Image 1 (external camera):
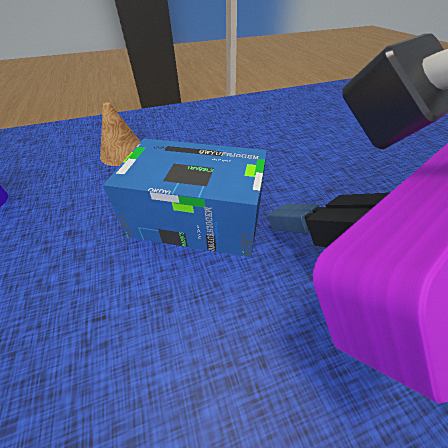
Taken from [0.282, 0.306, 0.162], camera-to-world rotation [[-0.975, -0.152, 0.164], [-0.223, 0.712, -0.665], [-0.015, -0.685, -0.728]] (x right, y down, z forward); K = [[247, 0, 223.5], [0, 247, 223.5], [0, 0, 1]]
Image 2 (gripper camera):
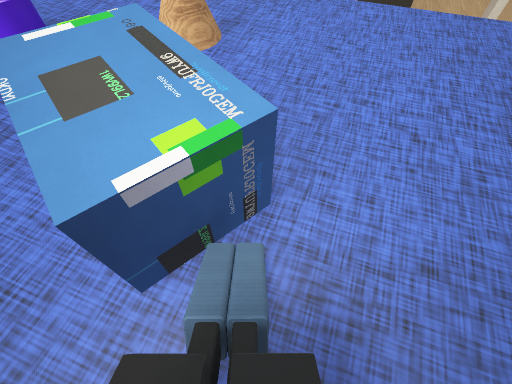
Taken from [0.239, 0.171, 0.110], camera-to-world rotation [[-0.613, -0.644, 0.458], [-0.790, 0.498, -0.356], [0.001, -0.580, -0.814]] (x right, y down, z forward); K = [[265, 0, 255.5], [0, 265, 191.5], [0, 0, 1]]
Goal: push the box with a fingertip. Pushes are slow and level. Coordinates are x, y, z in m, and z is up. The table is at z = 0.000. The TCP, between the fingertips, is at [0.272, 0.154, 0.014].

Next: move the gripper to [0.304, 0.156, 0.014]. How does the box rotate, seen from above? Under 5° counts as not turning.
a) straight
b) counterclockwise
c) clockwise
a

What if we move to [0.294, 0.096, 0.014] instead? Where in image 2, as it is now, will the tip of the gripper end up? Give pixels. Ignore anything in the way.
[307, 155]
